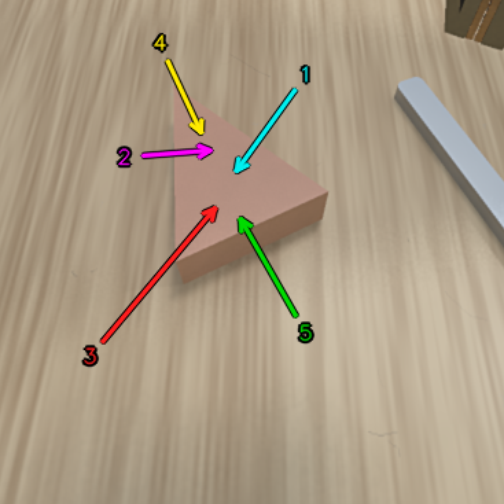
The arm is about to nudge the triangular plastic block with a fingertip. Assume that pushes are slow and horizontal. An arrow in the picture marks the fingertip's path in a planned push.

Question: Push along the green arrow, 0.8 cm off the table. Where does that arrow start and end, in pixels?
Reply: From [295, 315] to [240, 219]

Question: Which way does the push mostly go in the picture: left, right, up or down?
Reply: up

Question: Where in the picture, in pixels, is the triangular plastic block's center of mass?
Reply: [226, 187]

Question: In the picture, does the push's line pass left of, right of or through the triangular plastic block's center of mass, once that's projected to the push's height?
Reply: Through it

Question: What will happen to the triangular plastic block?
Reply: It slides along with almost no turn.
